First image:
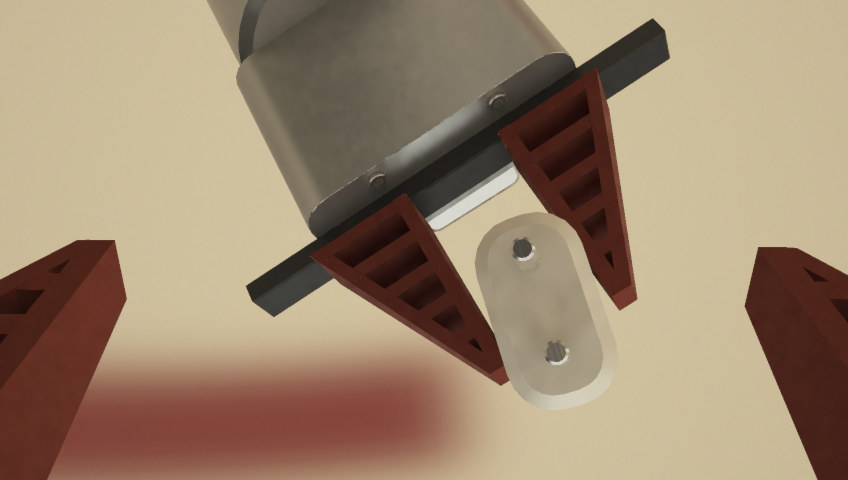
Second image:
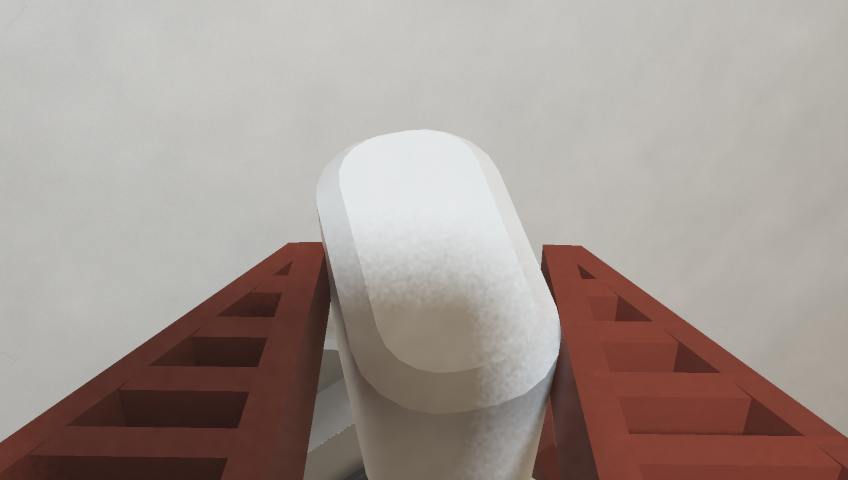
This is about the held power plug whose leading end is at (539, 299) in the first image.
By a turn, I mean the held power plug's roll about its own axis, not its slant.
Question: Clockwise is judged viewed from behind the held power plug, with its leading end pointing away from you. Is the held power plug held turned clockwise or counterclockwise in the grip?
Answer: counterclockwise

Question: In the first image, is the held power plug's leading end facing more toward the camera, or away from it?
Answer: toward

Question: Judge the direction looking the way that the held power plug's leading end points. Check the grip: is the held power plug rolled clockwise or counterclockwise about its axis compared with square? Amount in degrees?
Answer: counterclockwise, 15°
